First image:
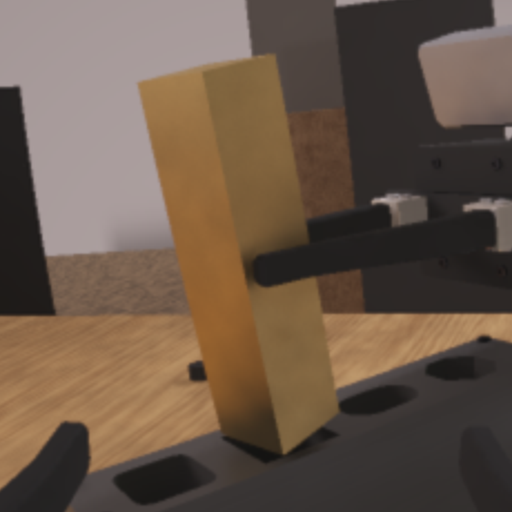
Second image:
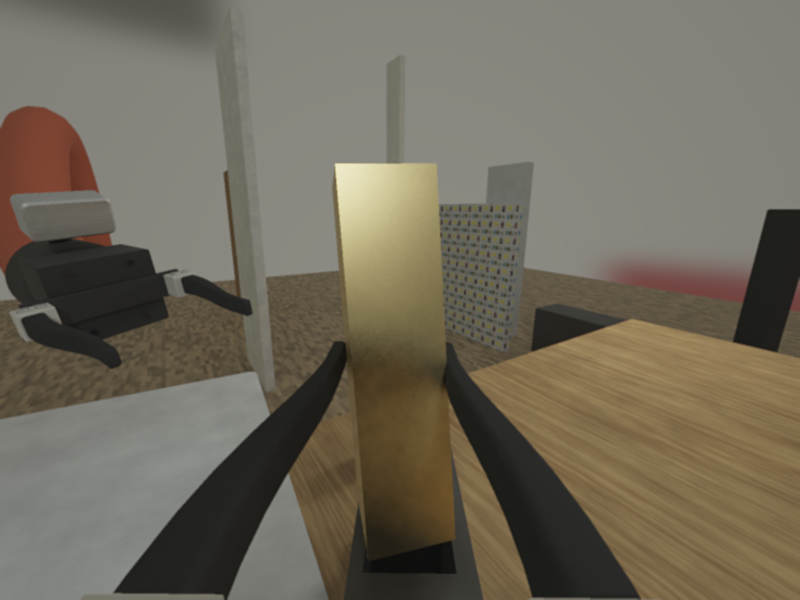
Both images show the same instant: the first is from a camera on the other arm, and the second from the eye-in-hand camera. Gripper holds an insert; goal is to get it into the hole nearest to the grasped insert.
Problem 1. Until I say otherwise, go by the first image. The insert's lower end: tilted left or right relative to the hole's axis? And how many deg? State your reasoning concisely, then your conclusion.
Lower end at (280, 423)
50 mm back along its center line: (253, 296)
If it were straight, that would be at (263, 289)
The difference has a component of 11.3 px left
At about 2.93 px/mm, that's 11.3 / 2.93 = 3.9 mm
Its back end leans asin(3.9 / 50) = 4° that way, so its lower end points right
So: right, 4 degrees
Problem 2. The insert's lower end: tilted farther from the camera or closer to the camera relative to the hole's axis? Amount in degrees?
farther, 8 degrees
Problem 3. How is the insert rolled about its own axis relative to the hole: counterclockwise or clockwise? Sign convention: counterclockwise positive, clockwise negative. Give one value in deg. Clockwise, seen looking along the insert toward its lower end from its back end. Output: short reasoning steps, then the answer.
Across its lower end, its midline runs from (251, 444) to (307, 403)
Matched to the hole, that would run from (245, 441) to (314, 405)
So it's rolled about 13° counterclockwise
So: 13
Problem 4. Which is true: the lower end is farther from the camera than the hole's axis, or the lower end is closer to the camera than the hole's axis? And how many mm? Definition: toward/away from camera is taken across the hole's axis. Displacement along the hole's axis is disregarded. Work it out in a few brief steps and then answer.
The first image: lower end at (280, 423), hole at (279, 436)
The second image: lower end at (402, 518), hole at (408, 531)
Let g be the gap along the axis, d the offset away from the first image's camera, and s the offset to the right in the first image
s ≈ 1.0 mm
In the first image it looks 4.7 mm out along the axis: 0.92 g + 0.4 d = 4.7
In the second image it looks -2.4 mm across the axis (right is positive): 0.88 d - 0.47 s = -2.4
Solving: g = 6.1 mm, d = -2.2 mm
So: closer, 2.2 mm
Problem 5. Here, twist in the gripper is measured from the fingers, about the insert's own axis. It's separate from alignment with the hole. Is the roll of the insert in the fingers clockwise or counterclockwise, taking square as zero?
counterclockwise
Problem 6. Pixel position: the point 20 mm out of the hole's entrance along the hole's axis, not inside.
(272, 385)
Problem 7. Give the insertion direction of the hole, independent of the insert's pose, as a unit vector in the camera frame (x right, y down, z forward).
[0.11, 0.96, 0.27]
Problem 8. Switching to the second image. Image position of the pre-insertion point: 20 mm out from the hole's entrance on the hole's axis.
(409, 488)
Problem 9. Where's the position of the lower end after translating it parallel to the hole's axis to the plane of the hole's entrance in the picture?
(402, 530)
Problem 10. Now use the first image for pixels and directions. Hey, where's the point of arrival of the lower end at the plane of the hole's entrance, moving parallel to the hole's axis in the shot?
(282, 438)
